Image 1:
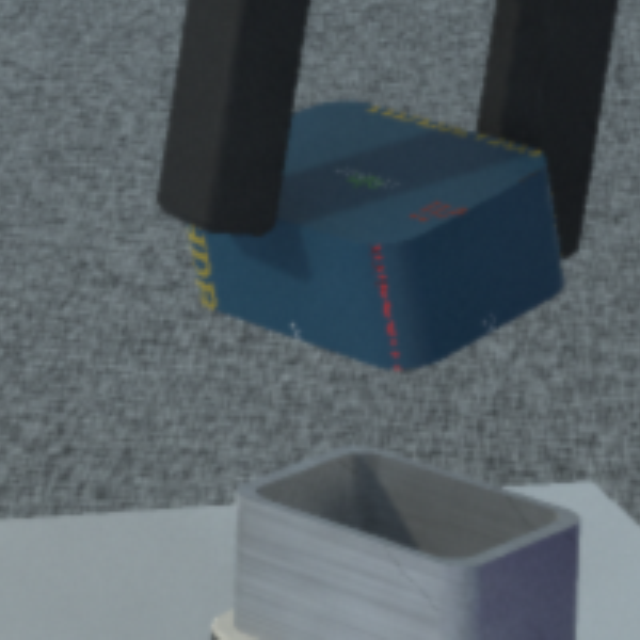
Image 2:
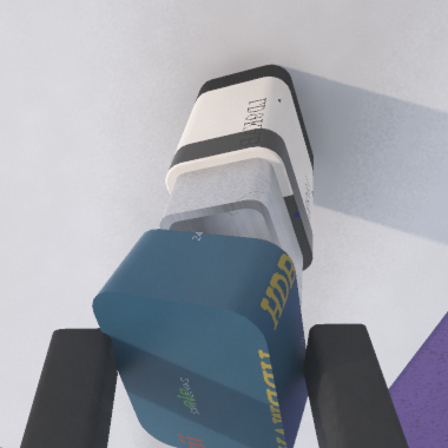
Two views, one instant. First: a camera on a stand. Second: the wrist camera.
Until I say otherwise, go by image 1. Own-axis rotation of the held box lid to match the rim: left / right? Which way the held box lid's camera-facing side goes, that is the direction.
Right
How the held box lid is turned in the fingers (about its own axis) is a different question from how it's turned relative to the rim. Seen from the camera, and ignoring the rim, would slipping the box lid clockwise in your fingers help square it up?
Yes
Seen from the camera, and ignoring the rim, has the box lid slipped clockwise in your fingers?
No
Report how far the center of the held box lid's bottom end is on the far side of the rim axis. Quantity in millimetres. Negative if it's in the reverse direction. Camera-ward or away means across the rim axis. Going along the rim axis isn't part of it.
+11
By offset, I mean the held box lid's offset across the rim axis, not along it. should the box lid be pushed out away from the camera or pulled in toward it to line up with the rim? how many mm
pulled in toward the camera, 11 mm
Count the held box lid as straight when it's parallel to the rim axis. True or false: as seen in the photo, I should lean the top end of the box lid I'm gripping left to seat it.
False
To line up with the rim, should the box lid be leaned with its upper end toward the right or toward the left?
Its upper end should be leaned toward the right.
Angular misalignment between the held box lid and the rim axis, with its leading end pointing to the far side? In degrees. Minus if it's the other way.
+8
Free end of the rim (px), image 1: (406, 503)
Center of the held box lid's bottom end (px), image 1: (380, 290)
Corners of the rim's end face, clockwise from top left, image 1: (222, 490), (354, 441), (593, 516), (463, 572)
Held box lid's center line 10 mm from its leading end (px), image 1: (369, 228)
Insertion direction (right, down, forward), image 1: [-0.01, 0.99, 0.14]
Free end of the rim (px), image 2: (233, 267)
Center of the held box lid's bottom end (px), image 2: (227, 317)
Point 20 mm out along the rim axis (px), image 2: (223, 322)
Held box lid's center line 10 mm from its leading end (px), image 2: (211, 351)
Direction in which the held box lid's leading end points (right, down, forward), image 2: [0.35, -0.55, 0.76]
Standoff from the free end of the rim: 28 mm
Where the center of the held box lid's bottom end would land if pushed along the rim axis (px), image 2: (241, 237)
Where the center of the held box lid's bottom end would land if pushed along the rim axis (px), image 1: (374, 476)
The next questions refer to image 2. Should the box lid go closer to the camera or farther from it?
Farther
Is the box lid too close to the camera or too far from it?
Too close
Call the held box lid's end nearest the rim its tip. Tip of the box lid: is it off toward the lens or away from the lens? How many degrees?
Toward the lens, 2°
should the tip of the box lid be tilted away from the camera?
yes
